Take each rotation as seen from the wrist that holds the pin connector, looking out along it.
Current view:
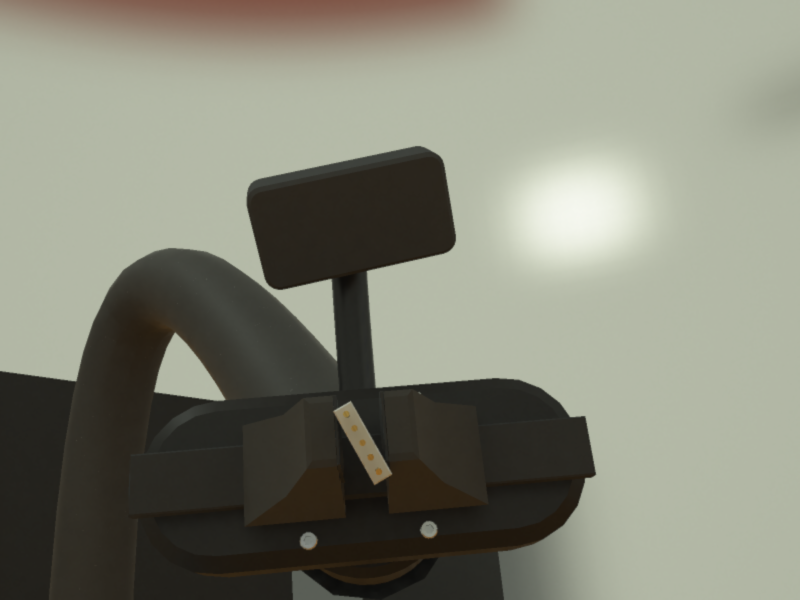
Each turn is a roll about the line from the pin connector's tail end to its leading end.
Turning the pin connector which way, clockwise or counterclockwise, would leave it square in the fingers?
Counterclockwise
